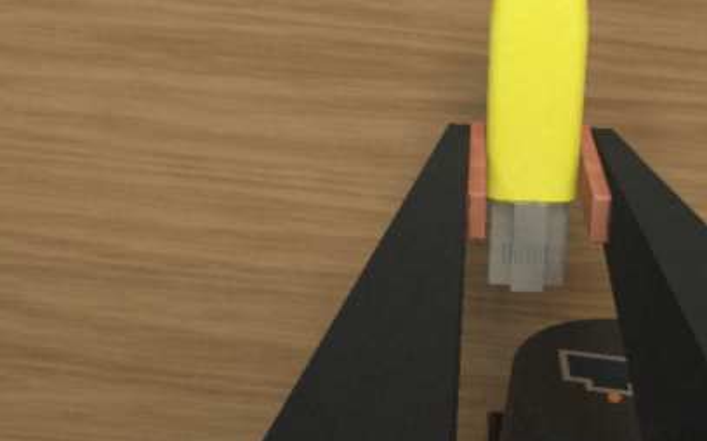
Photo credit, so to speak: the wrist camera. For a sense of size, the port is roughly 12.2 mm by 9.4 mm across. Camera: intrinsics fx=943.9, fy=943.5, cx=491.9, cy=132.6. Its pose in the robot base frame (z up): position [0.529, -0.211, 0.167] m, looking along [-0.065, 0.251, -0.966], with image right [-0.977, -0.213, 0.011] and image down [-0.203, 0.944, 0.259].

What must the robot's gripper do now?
Tilt the held Ethernet connector's back end 5 deg right and 5 deg away from the camera, pivoting on its tip. Shift the held Ethernet connector 15.1 mm right and 3.6 mm toward the camera. Then slide it straight in.

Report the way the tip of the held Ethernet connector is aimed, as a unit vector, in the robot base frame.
[-0.18, 0.98, -0.07]

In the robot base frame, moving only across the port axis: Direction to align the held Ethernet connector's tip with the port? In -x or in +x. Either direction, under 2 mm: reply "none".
-x

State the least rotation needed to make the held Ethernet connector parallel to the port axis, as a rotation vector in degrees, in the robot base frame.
[4, 0, -6]

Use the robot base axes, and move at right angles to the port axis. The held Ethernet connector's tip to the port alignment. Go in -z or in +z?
+z

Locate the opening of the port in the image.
[606, 369]

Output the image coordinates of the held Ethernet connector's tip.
[525, 276]

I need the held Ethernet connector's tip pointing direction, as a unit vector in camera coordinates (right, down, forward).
[-0.03, 0.94, 0.33]

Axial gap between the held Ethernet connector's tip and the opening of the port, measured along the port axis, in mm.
11.4 mm

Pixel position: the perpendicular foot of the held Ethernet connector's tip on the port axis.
[619, 303]

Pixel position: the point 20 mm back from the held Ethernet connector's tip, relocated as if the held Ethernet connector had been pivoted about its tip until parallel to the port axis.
[544, 157]

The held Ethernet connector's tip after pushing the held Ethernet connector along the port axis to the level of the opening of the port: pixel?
[515, 340]
